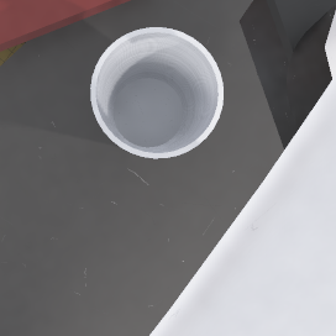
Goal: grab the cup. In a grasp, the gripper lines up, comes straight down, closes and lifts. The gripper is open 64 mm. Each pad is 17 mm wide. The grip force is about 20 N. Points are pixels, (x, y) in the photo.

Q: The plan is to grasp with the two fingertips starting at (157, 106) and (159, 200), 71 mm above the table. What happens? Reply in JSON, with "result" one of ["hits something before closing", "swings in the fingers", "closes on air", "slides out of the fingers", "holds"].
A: {"result": "holds"}
